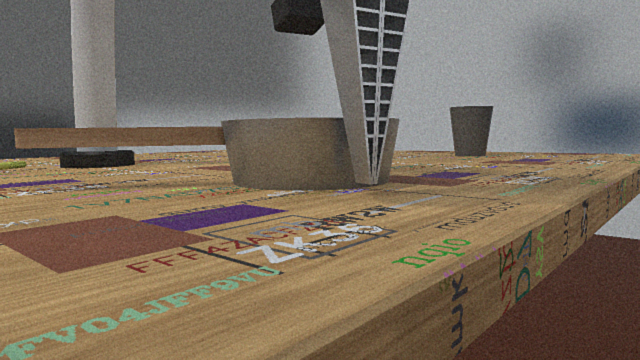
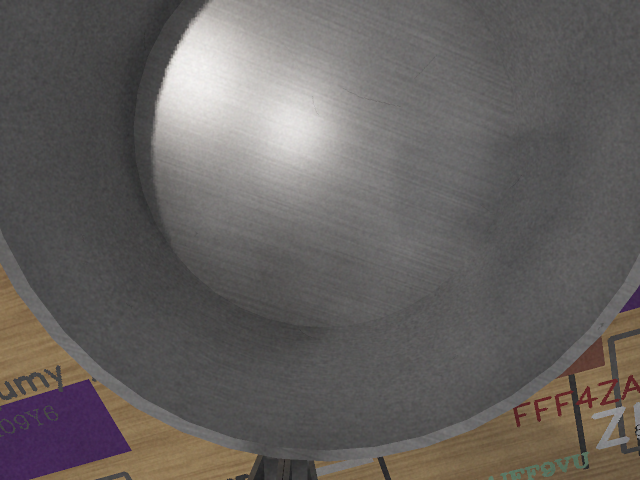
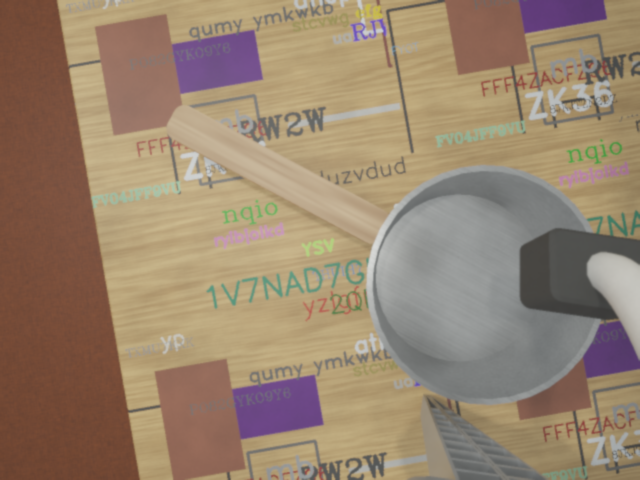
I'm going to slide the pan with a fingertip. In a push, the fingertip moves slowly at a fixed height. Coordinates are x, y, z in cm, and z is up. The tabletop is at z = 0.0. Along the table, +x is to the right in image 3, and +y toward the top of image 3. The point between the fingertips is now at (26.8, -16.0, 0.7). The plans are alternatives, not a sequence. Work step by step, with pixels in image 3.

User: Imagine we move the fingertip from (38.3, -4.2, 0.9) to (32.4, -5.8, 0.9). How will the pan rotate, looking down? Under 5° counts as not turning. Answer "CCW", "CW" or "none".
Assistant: Center of mass: (452, 272)
Path: (591, 236) to (506, 258)
Looking along the push, its line passes 0.2 cm left of the center of mass.
That leaves almost no lever to turn it.
Answer: none

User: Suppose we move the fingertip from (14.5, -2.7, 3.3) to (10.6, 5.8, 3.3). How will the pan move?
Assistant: Center of mass: (452, 272)
Path: (243, 212) to (182, 78)
Looking along the push, its line passes 11.0 cm left of the center of mass.
Pushing on the left turns it clockwise.
Answer: It slides, and turns clockwise by about 10° (seen from above).
